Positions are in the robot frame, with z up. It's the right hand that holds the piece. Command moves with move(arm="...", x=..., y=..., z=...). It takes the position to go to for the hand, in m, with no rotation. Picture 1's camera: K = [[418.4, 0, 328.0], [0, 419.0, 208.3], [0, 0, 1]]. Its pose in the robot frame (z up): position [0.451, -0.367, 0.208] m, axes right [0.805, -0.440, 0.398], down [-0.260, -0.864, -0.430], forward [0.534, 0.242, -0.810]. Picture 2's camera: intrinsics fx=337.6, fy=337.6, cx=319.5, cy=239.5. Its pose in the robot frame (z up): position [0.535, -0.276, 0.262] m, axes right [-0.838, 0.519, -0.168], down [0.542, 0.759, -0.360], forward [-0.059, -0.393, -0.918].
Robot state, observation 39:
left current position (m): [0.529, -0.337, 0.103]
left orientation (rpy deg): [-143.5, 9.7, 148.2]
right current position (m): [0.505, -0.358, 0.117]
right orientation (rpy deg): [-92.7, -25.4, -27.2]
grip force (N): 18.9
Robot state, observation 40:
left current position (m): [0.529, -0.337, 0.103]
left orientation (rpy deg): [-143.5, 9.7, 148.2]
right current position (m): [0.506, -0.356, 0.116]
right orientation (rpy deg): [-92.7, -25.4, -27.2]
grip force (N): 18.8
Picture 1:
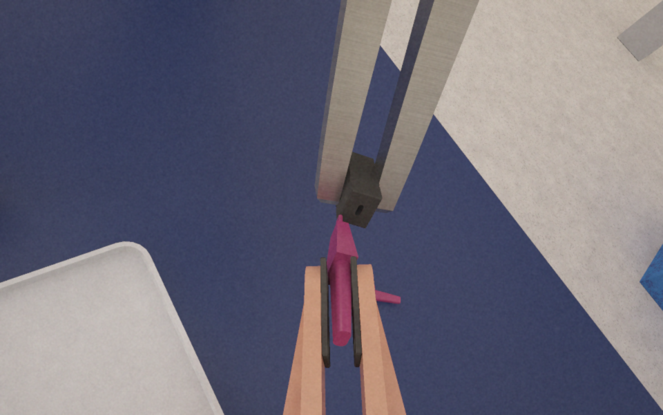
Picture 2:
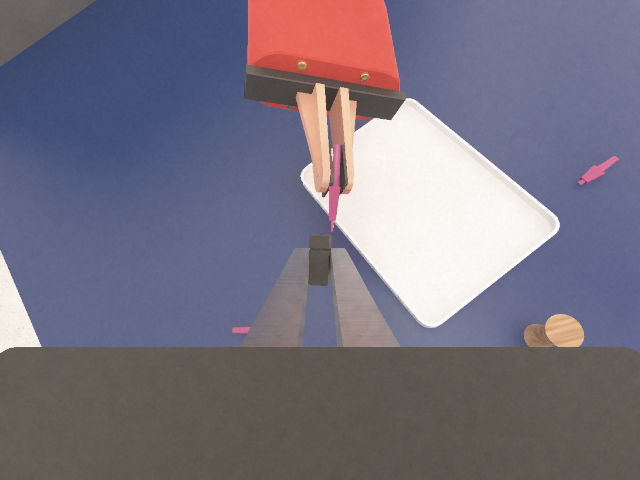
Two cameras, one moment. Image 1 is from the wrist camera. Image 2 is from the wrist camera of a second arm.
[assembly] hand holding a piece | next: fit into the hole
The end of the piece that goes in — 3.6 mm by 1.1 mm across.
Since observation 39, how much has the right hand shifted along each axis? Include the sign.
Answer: [0.001, 0.002, -0.001]
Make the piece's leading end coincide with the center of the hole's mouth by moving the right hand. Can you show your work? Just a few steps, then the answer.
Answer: Now at [0.506, -0.356, 0.116]
Move by [0.006, 0.000, 0.003]
x: 0.506 + 0.006 = 0.512
y: -0.356 + 0.000 = -0.356
z: 0.116 + 0.003 = 0.119
Answer: move(arm="right", x=0.512, y=-0.356, z=0.119)
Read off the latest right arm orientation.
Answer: [-92.7, -25.4, -27.2]
